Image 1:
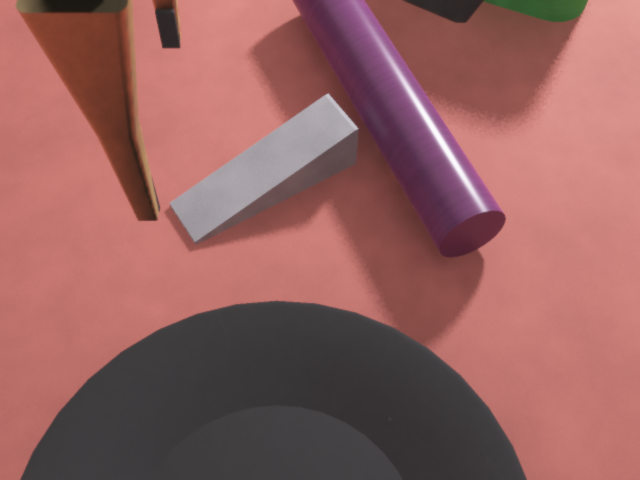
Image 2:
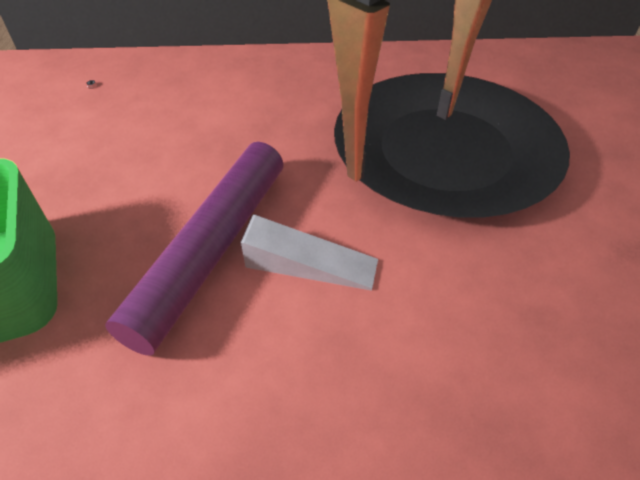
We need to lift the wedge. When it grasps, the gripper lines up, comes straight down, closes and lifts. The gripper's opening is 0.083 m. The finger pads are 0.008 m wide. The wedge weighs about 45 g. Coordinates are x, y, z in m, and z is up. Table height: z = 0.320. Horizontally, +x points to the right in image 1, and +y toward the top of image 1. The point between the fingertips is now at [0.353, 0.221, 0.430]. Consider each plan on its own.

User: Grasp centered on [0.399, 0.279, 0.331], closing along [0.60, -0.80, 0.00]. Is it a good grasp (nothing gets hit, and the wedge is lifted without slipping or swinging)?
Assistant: Yes

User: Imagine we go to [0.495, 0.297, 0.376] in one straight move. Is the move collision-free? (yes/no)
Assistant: yes

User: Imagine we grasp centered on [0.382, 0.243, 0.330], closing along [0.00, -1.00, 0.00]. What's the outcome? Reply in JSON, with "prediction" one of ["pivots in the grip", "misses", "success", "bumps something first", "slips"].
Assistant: {"prediction": "bumps something first"}

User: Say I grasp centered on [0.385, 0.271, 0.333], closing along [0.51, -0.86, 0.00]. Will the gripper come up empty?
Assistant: No

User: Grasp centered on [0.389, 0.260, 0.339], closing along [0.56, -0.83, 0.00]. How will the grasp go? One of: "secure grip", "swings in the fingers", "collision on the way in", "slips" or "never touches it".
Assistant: never touches it

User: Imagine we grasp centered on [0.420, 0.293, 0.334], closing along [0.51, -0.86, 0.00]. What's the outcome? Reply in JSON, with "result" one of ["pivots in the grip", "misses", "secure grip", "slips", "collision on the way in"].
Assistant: {"result": "secure grip"}

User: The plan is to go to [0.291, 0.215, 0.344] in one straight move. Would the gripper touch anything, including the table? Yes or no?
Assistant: No

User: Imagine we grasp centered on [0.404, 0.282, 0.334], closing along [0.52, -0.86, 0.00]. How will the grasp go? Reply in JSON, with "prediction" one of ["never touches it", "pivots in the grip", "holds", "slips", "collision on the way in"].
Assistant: {"prediction": "holds"}

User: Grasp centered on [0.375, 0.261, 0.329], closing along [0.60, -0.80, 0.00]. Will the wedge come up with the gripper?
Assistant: Yes

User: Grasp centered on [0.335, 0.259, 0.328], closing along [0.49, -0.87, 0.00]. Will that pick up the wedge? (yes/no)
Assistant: no

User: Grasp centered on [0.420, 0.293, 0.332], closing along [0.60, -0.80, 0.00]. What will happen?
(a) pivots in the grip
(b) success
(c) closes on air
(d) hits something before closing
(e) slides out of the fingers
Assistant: b
